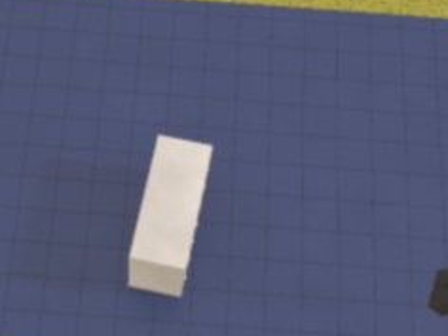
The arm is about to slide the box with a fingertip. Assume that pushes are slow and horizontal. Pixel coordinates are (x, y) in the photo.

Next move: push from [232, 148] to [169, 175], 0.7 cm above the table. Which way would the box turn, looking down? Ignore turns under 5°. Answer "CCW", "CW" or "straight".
CCW
